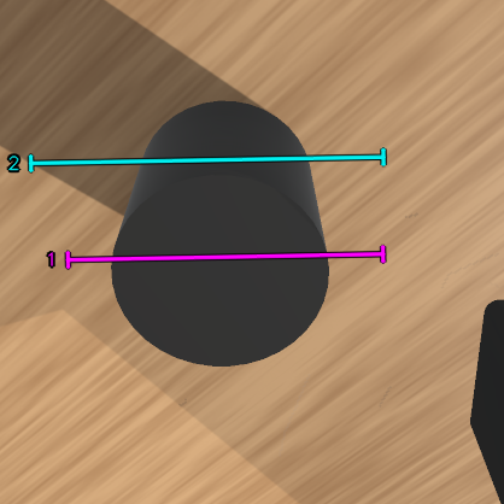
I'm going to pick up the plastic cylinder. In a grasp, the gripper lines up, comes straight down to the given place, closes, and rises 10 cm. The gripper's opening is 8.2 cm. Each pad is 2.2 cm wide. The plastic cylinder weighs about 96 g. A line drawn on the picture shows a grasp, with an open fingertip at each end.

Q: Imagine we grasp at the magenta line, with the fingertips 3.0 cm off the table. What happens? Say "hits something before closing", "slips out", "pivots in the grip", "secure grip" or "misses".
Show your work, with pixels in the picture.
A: Open fingertips: (68, 259) and (383, 254)
Way in: clear.
The fingers overlap it by 2.5 cm from their tips.
Width at the pads: 4.9 cm
Once gripped, the pads press on it head-on.
Weight: about 96 g
Center of mass: (223, 225), 0.8 cm horizontally from the middle of where it's gripped
The pads can hold that.
Answer: secure grip
